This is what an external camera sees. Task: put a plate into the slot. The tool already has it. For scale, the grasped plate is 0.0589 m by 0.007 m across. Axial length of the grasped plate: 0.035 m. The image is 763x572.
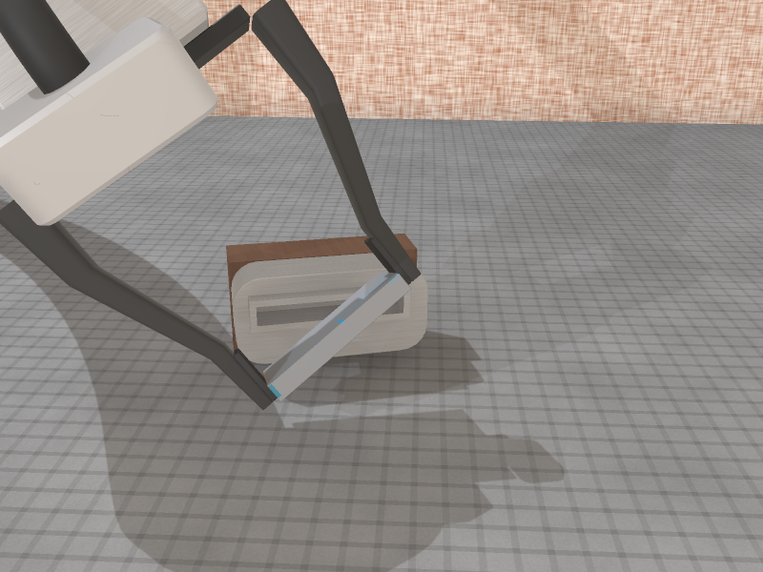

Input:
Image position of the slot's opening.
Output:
(331, 310)
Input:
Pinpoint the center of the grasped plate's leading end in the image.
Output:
(327, 327)
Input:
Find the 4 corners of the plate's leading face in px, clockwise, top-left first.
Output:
(262, 371), (379, 271), (390, 285), (274, 385)
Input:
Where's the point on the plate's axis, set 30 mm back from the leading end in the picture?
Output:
(338, 335)
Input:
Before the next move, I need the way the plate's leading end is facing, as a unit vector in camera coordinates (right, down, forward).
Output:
[-0.20, -0.03, 0.98]
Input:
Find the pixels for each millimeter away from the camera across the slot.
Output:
2.2
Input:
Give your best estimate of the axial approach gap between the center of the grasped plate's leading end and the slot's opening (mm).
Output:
15.5 mm
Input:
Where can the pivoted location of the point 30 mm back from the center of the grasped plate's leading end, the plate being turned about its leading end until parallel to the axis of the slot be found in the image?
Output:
(341, 362)
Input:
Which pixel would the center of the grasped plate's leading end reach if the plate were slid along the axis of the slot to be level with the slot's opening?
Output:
(321, 311)
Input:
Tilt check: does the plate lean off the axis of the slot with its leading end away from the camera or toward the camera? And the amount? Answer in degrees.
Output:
Away, 19 degrees
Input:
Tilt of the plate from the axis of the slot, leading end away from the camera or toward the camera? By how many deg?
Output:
Away, 19 degrees
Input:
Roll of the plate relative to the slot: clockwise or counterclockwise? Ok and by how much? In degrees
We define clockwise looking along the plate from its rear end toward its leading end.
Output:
Counterclockwise, 36 degrees
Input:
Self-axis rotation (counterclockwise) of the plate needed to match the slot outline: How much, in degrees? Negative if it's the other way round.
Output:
-36
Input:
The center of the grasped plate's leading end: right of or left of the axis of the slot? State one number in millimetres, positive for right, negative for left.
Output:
-4.0
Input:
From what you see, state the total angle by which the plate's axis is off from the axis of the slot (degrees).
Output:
19 degrees
